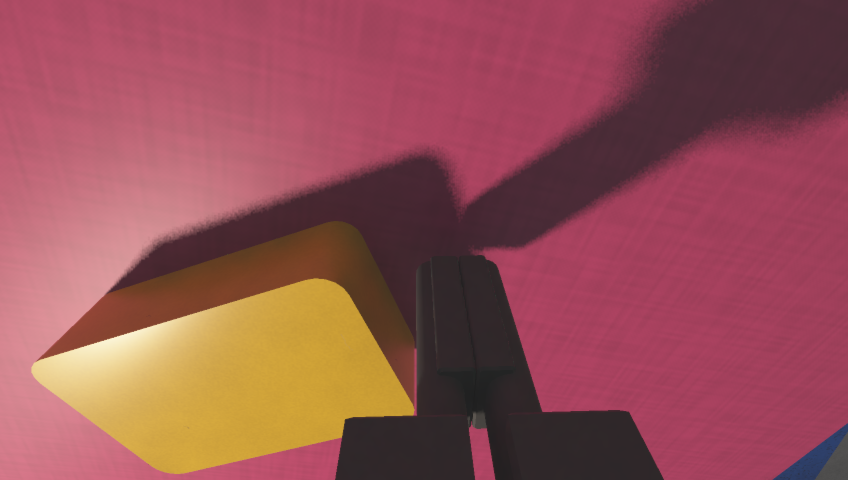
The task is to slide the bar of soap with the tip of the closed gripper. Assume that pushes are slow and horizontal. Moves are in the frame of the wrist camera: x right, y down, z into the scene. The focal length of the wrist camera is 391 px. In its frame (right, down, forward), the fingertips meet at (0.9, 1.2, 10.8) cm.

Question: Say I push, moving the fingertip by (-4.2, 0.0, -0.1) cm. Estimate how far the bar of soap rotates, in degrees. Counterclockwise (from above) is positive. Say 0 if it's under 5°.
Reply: 17
